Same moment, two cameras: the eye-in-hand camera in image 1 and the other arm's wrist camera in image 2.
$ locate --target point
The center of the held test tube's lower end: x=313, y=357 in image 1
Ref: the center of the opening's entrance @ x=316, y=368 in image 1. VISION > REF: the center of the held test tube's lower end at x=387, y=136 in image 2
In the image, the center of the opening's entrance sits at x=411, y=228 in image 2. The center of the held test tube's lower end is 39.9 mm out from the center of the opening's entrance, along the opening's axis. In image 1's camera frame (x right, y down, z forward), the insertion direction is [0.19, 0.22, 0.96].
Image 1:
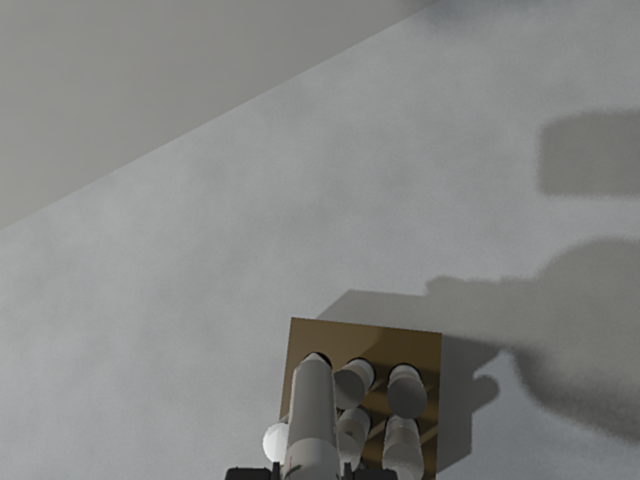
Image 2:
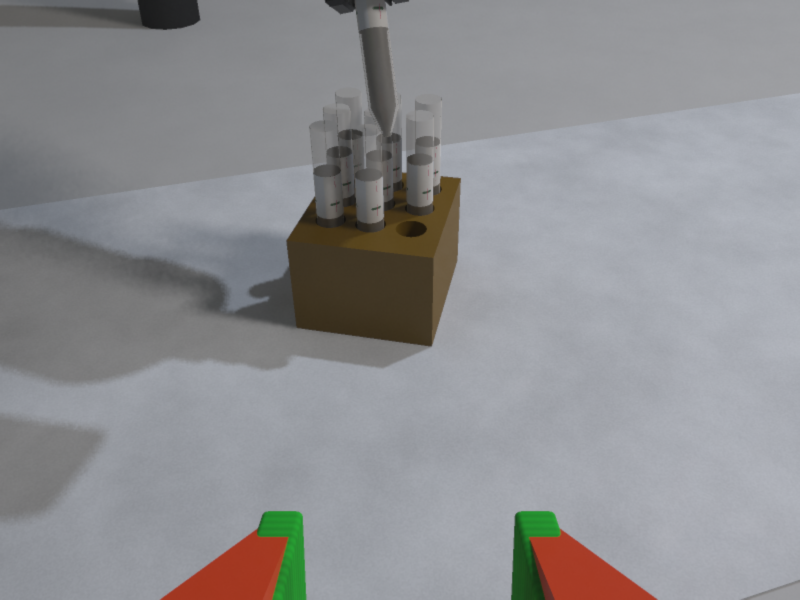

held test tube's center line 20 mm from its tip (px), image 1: x=313, y=407
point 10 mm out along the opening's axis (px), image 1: x=310, y=371
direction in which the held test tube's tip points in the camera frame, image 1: [-0.01, -0.26, 0.96]
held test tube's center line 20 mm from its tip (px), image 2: x=379, y=76
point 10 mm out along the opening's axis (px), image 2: x=411, y=205
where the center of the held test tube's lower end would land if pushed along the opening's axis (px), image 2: x=389, y=237
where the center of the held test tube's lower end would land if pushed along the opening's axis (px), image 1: x=336, y=350
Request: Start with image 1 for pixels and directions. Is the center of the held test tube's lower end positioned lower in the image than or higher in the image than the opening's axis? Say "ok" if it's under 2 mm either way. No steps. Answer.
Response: higher
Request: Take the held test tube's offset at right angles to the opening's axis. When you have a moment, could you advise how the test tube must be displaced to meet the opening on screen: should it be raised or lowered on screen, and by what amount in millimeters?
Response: Lowered, 6.5 mm
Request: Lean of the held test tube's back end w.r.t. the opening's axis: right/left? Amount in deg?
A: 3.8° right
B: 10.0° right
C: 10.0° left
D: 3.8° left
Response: B
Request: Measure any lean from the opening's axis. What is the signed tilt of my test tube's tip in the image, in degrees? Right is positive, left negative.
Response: -10.0°
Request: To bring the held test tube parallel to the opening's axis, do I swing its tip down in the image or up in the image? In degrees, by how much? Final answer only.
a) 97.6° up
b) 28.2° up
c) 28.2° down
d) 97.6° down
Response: c
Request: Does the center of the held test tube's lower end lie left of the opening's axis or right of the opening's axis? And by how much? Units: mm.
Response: 7.3 mm right
